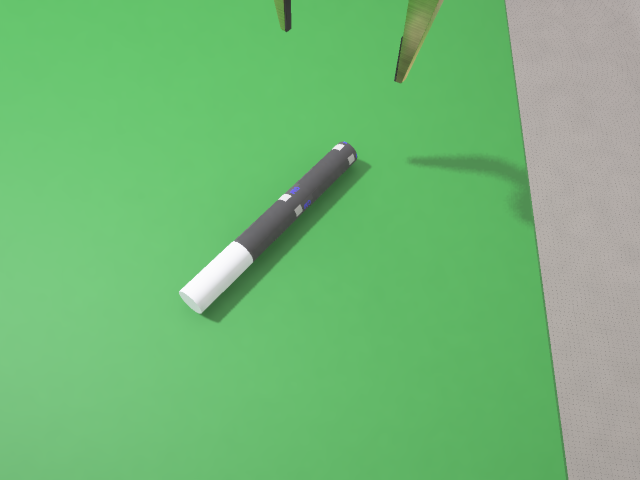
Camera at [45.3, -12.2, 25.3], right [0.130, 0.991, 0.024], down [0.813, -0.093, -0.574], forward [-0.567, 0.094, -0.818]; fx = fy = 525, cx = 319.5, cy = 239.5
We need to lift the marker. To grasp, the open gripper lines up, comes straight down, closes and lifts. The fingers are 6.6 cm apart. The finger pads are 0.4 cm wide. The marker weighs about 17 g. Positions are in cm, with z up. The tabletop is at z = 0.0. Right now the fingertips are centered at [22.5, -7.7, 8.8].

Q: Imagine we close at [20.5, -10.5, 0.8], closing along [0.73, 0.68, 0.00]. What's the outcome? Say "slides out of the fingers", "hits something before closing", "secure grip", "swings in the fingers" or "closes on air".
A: hits something before closing
